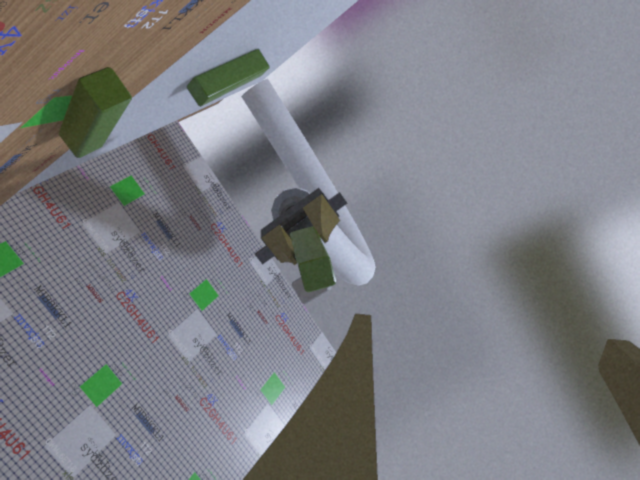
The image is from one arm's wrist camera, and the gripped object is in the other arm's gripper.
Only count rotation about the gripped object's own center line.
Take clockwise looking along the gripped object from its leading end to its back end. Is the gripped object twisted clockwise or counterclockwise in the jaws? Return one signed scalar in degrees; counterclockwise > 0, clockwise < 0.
-21.0
